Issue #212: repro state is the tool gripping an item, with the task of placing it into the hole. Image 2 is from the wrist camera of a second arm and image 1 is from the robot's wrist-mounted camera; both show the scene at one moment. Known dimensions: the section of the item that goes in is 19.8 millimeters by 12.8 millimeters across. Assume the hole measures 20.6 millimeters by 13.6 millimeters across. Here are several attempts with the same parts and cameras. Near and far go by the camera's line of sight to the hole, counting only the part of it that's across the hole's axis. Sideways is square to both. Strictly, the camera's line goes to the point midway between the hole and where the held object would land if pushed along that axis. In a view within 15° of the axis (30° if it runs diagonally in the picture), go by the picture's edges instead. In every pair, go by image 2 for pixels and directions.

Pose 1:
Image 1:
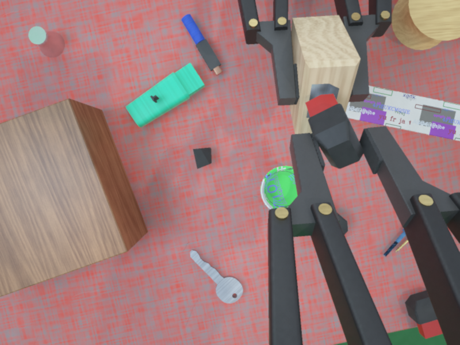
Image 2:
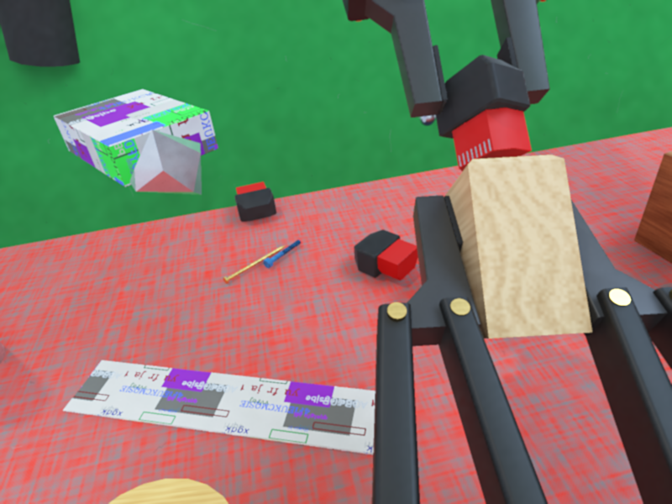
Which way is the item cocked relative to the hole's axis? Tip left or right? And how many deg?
right, 3°
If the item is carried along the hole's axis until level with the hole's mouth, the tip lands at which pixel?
(493,181)
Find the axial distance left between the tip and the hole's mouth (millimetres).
6 mm

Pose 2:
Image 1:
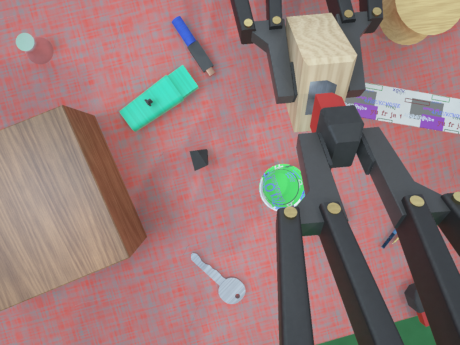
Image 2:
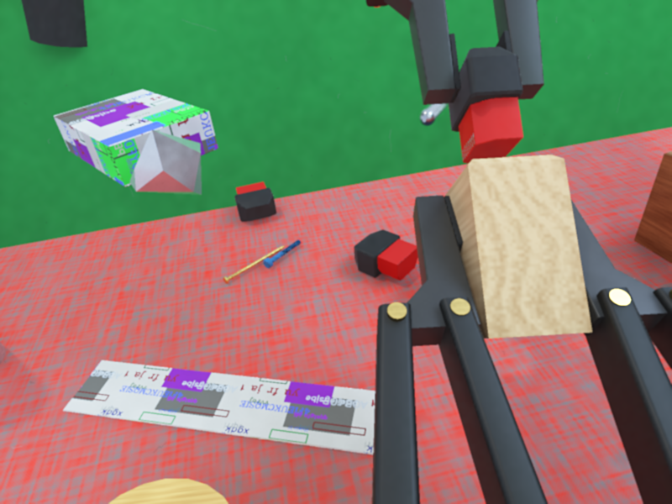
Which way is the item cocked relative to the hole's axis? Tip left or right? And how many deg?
0°
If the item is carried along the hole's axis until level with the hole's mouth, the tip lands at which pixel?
(493,181)
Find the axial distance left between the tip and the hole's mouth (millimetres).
9 mm

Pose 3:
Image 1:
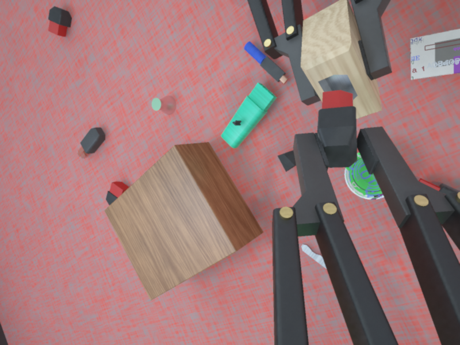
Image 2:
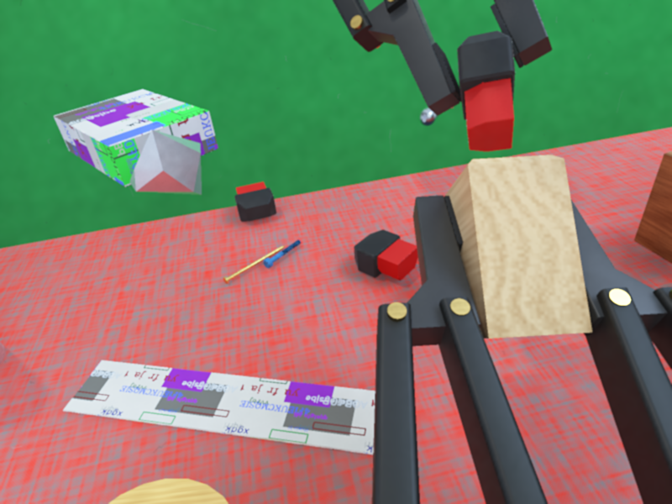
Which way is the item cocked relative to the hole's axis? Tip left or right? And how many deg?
left, 3°
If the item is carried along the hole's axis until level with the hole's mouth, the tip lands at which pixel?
(495,179)
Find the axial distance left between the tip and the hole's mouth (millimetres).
13 mm

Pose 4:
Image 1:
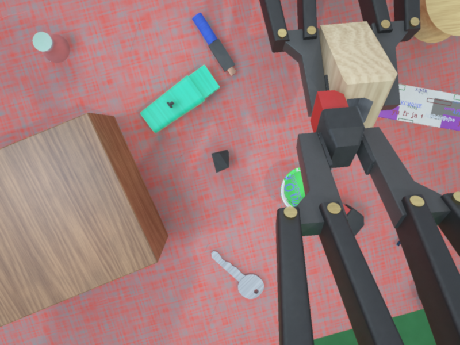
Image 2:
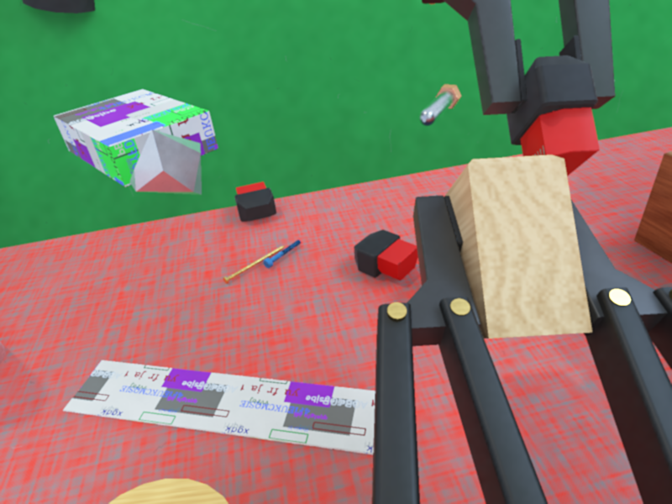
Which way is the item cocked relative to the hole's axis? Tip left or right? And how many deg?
right, 1°
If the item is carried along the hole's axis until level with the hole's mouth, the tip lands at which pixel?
(558,169)
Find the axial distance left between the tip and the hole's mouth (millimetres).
1 mm

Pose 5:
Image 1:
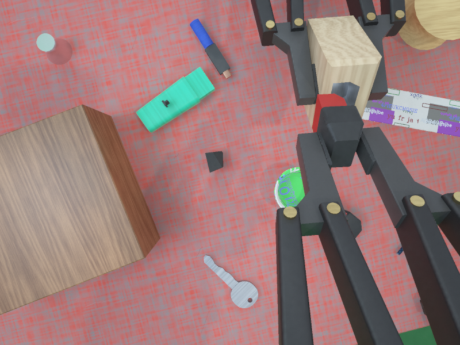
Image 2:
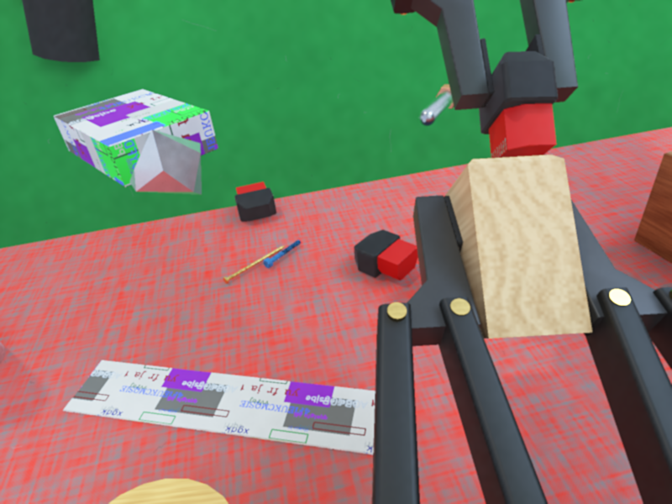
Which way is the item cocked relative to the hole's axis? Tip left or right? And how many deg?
left, 2°
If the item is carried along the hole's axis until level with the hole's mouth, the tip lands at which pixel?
(523,180)
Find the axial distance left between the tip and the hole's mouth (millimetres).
7 mm
